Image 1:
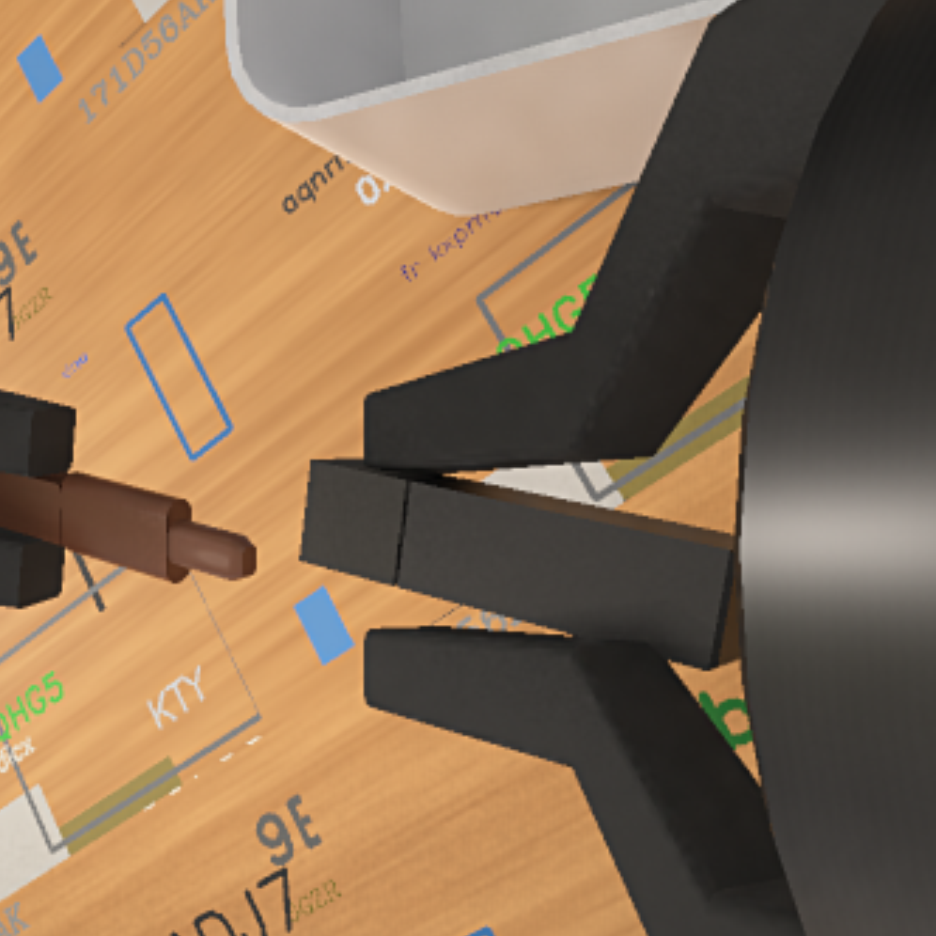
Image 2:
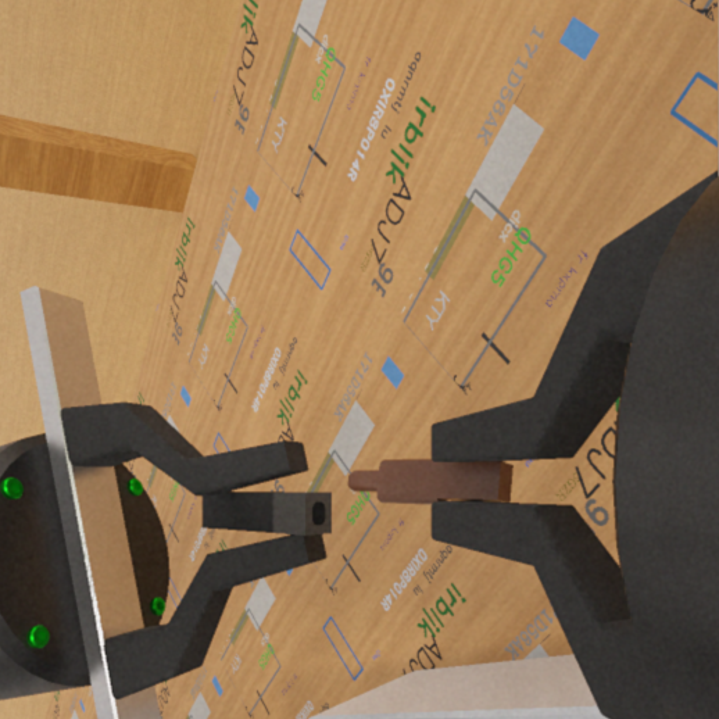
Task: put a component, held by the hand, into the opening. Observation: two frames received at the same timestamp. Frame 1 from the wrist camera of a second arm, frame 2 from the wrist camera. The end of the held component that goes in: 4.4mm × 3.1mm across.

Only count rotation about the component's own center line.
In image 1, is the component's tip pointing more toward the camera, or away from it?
Toward
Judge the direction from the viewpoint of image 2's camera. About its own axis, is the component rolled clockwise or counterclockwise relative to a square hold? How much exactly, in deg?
Clockwise, 8 degrees
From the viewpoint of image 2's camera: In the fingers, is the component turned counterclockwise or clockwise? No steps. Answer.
Clockwise
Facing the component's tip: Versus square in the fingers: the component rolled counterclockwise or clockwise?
Counterclockwise
